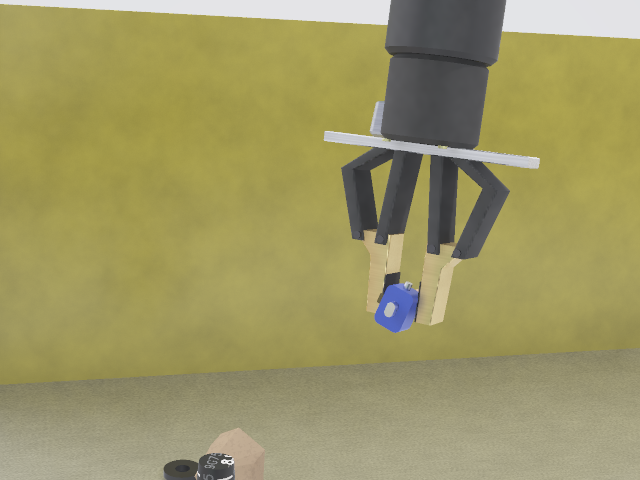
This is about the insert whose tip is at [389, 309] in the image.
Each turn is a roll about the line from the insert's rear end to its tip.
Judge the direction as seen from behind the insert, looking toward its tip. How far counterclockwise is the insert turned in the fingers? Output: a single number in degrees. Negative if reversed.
17
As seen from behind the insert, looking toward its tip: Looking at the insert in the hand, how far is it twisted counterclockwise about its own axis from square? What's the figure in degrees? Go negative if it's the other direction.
17
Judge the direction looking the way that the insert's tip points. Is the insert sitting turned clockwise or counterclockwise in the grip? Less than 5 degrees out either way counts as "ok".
Counterclockwise
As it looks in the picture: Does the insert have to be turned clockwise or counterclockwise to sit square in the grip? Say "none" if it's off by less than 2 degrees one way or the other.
Counterclockwise
